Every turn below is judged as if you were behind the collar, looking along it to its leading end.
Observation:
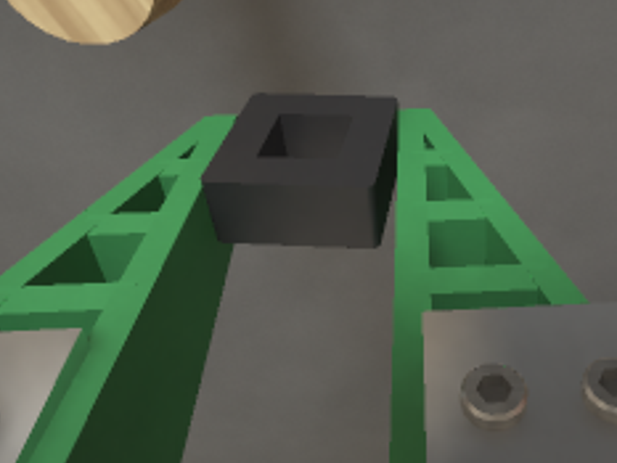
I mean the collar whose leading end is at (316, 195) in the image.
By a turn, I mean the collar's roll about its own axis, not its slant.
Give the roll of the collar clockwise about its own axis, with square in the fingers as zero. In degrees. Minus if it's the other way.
8
